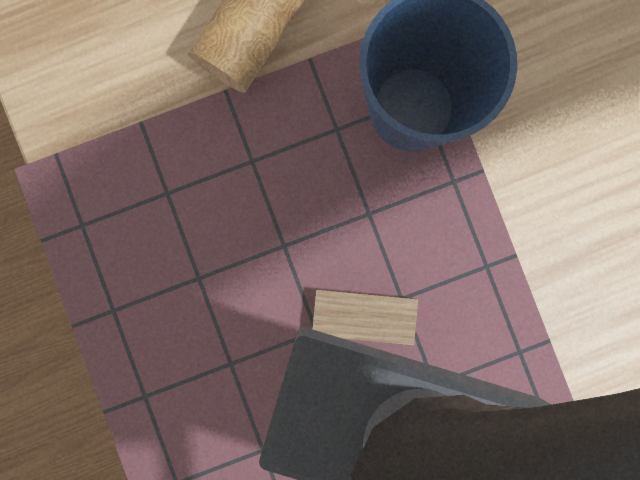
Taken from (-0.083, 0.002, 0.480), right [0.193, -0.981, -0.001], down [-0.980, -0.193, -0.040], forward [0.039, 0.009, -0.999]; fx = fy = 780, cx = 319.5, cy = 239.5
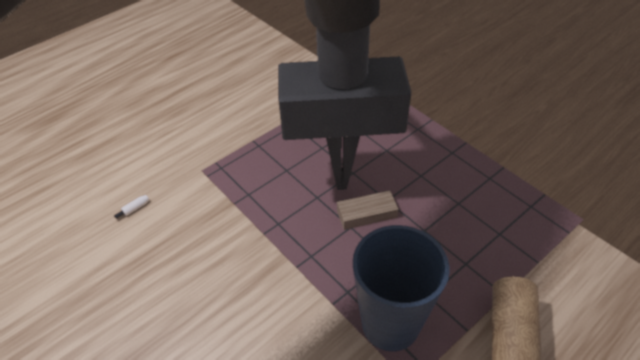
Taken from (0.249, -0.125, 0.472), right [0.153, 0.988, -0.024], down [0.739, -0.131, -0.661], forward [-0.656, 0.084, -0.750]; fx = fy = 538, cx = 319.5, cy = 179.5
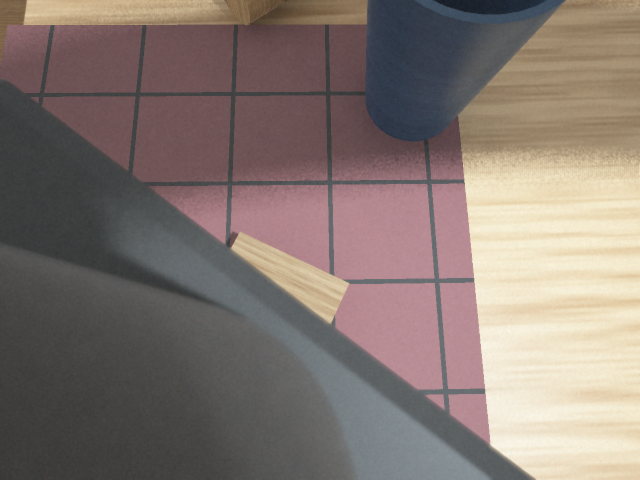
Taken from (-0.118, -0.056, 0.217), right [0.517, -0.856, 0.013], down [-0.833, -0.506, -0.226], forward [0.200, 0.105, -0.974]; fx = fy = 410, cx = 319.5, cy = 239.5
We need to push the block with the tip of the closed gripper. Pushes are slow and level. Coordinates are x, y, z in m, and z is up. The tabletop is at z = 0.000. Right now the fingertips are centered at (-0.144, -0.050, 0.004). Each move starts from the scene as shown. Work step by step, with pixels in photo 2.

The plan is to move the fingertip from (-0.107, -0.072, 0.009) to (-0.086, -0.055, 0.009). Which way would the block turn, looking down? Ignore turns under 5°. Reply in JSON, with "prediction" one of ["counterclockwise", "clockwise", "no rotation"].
Center of mass: (367, 210)
Path: (328, 212) to (346, 226)
Looking along the push, its line passes 0.033 m right of the center of mass.
Pushing on the right turns it counterclockwise.
Answer: {"prediction": "counterclockwise"}

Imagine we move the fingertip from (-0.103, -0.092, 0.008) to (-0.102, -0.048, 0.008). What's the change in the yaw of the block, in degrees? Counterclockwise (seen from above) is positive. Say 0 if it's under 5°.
Center of mass: (367, 210)
Path: (310, 219) to (350, 214)
Looking along the push, its line passes 0.004 m right of the center of mass.
That leaves almost no lever to turn it.
Answer: 0

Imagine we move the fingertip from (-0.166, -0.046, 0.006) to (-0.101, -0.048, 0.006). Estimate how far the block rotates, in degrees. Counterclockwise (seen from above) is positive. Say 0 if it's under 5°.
Center of mass: (367, 210)
Path: (341, 172) to (350, 216)
Looking along the push, its line passes 0.019 m right of the center of mass.
Pushing on the right turns it counterclockwise.
Answer: 32

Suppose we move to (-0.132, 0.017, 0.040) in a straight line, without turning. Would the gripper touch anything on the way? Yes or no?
Path of the gripper's tip: (341, 188) to (404, 166)
Height above the table: 0.004 m to 0.040 m
Nothing is in the way.
Answer: No

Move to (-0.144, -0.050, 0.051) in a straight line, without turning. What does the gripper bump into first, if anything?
Path of the gripper's tip: (341, 188) to (341, 159)
Height above the table: 0.004 m to 0.051 m
Nothing is in the way.
Answer: Nothing

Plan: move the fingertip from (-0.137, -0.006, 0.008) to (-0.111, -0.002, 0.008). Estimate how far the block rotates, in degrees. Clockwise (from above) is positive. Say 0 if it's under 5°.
Center of mass: (367, 210)
Path: (381, 184) to (389, 201)
Looking along the push, its line passes 0.028 m left of the center of mass.
Pushing on the left turns it clockwise.
Answer: 19
